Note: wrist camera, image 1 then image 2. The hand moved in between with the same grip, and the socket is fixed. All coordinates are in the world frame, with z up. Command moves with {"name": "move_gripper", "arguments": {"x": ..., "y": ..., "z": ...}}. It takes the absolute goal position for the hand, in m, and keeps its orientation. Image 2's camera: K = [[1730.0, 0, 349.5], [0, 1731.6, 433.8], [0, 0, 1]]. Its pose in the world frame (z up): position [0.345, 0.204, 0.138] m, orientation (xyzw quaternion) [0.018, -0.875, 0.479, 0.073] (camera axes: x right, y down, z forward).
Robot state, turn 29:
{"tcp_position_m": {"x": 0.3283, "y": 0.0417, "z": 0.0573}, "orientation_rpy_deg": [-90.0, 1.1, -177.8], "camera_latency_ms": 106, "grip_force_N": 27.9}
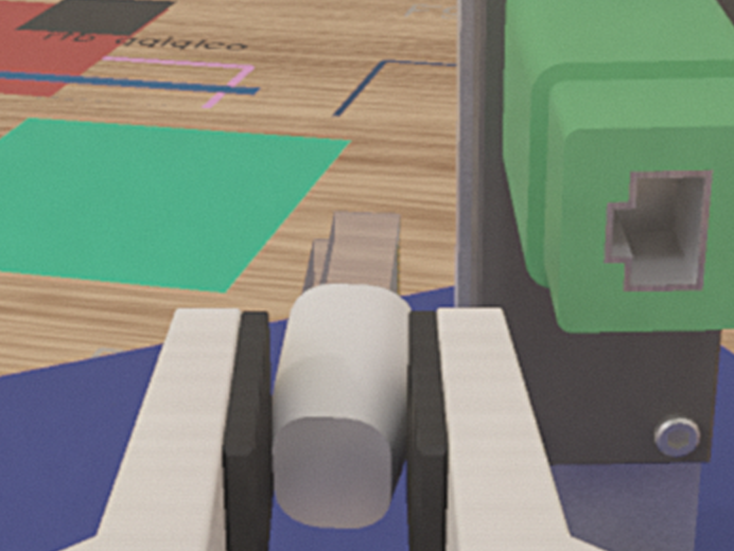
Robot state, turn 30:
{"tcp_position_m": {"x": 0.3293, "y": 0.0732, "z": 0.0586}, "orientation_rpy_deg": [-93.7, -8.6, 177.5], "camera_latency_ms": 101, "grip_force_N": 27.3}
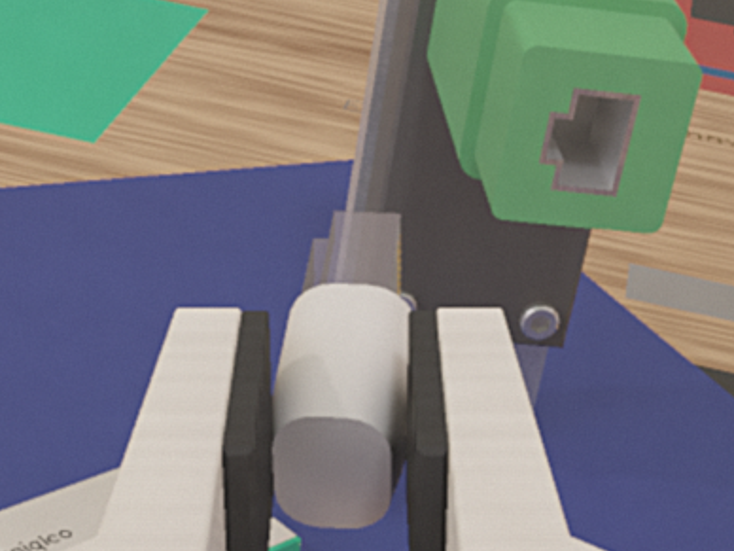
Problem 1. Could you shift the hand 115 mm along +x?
{"name": "move_gripper", "arguments": {"x": 0.4443, "y": 0.0732, "z": 0.0586}}
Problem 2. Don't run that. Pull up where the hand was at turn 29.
{"x": 0.3283, "y": 0.0417, "z": 0.0573}
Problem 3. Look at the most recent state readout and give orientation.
[-93.7, -8.6, 177.5]
